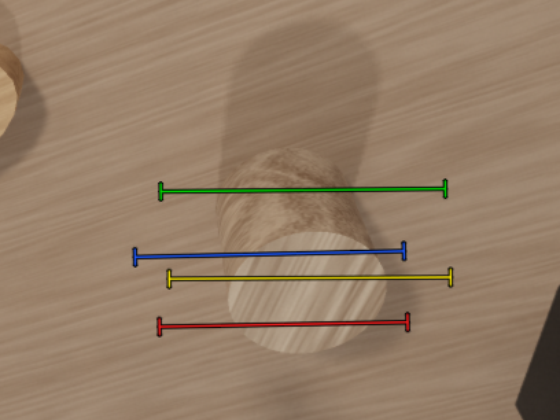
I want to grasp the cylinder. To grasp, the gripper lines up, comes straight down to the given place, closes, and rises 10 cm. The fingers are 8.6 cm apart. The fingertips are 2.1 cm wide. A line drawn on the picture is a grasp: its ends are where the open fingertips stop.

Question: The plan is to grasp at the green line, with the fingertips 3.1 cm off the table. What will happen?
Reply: It slips out as the fingers close.
